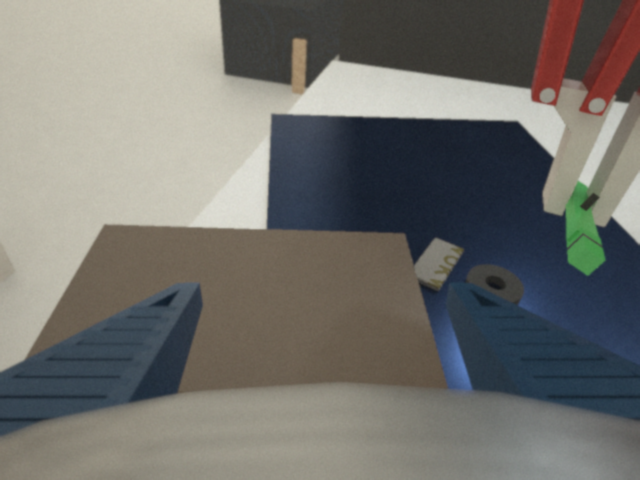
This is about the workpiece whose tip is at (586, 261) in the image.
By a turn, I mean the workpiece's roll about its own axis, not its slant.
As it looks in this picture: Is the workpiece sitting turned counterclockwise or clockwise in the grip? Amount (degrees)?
20° clockwise
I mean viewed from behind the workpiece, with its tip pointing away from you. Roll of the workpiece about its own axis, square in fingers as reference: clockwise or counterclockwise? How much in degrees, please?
20° counterclockwise
